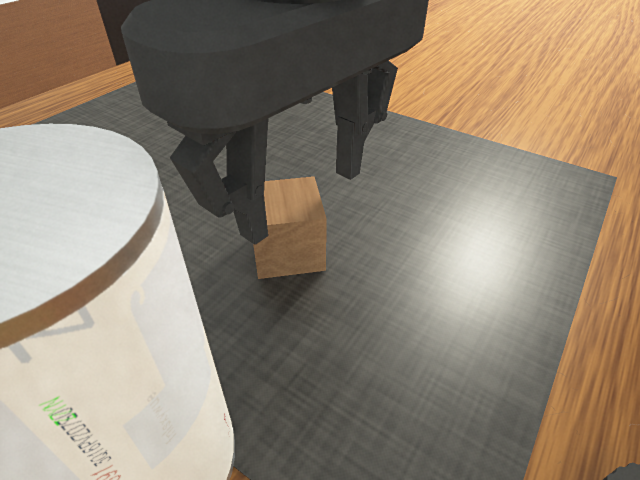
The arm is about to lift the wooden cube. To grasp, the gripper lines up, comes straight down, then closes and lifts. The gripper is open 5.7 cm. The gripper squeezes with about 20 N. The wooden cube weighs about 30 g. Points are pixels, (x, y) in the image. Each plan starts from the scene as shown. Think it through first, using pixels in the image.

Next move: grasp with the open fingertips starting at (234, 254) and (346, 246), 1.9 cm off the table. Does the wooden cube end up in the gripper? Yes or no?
Way in: clear.
The fingers overlap it by 1.8 cm from their tips.
Width at the pads: 3.6 cm
Once gripped, the pads press on it head-on.
Weight: about 30 g
Center of mass: (286, 227), 1.8 cm horizontally from the middle of where it's gripped
The pads can hold that.
Answer: Yes

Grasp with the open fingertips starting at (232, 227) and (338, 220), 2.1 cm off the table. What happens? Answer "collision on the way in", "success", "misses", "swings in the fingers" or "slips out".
Way in: clear.
The fingers overlap it by 1.6 cm from their tips.
Width at the pads: 3.7 cm
Once gripped, the pads press on it head-on.
Weight: about 30 g
Center of mass: (286, 227), 0.0 cm horizontally from the middle of where it's gripped
The pads can hold that.
Answer: success

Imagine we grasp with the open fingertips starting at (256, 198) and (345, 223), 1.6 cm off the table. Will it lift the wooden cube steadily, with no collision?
Way in: clear.
The fingers overlap it by 2.1 cm from their tips.
They meet a corner or a slope.
That's too steep for friction to hold.
Answer: No

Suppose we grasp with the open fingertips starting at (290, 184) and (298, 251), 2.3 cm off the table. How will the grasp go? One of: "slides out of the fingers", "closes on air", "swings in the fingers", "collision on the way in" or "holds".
Way in: clear.
The fingers overlap it by 1.4 cm from their tips.
Width at the pads: 3.7 cm
Once gripped, the pads press on it head-on.
Weight: about 30 g
Center of mass: (286, 227), 0.5 cm horizontally from the middle of where it's gripped
The pads can hold that.
Answer: holds

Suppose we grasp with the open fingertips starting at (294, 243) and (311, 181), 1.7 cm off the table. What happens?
Way in: a finger hits the wooden cube at (303, 216).
Answer: A finger hits the wooden cube on the way in.
